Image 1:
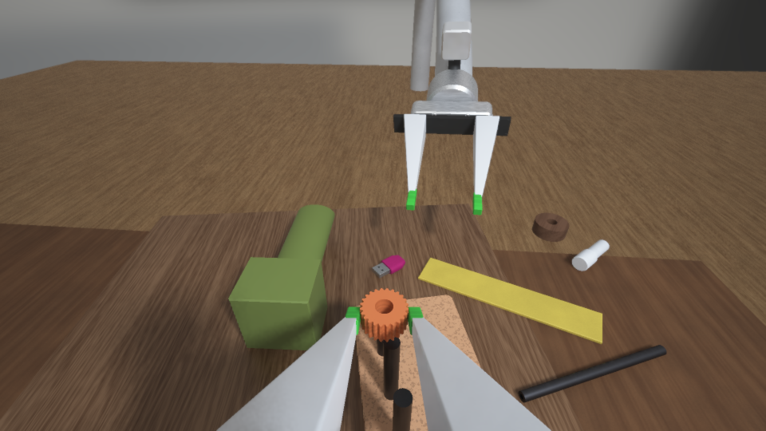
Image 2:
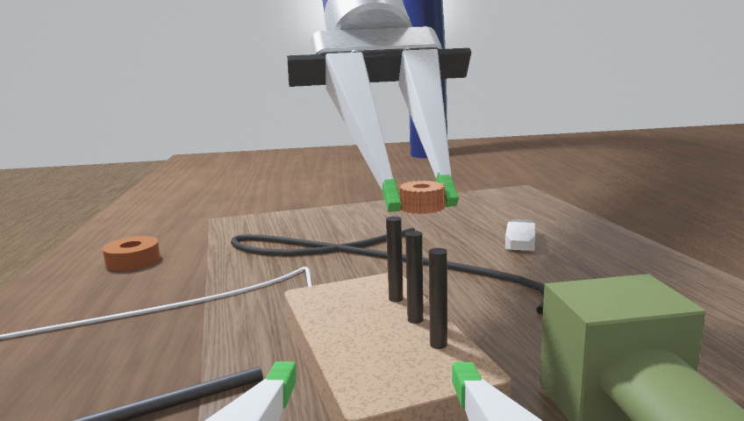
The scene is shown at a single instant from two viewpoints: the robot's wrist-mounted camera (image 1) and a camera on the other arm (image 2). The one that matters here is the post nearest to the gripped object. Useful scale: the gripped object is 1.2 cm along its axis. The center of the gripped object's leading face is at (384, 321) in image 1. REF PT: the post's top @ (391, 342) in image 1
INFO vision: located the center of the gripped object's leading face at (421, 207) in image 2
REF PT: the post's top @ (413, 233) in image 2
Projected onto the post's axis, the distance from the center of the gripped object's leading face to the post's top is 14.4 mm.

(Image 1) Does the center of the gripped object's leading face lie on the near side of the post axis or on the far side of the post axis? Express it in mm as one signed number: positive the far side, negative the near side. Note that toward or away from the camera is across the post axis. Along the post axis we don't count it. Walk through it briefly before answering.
Image 1: bottom at (384, 321), post at (391, 342)
Image 2: bottom at (421, 207), post at (413, 233)
Let g be the gap along the axis, d the offset away from image 1's camera, and s the offset to the right in image 1
s ≈ -4.2 mm
In image 1 it looks 9.8 mm out along the axis: 0.57 g + 0.82 d + 0.02 s = 9.8
In image 2 it looks 13.3 mm out along the axis: 0.95 g - 0.31 d - 0.07 s = 13.3
Solving: g = 14.4 mm, d = 2.1 mm
Final answer: 2.1
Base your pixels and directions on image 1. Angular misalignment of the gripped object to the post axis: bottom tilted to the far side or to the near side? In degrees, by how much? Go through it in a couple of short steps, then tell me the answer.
If it were straight, the gripped object would be seen about 38° from end-on
It's seen about 38° from end-on
Its top leans 38 - 38 = 0°
Final answer: 0 degrees
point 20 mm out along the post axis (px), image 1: (392, 317)
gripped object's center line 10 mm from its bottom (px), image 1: (384, 308)
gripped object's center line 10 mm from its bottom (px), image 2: (421, 188)
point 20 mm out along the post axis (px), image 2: (413, 196)
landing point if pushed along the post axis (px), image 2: (422, 233)
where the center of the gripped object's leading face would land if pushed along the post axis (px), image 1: (384, 338)
